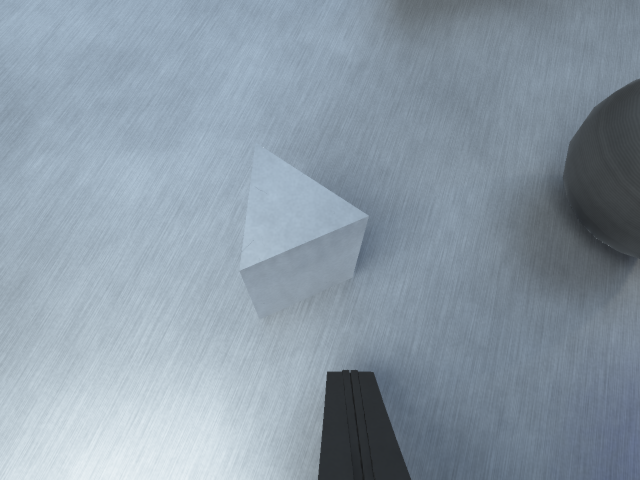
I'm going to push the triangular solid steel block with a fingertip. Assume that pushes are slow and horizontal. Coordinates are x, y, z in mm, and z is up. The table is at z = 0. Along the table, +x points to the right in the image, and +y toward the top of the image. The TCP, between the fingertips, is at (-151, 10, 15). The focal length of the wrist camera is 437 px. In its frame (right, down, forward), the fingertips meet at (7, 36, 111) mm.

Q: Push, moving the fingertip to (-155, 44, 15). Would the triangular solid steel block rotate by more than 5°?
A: Yes
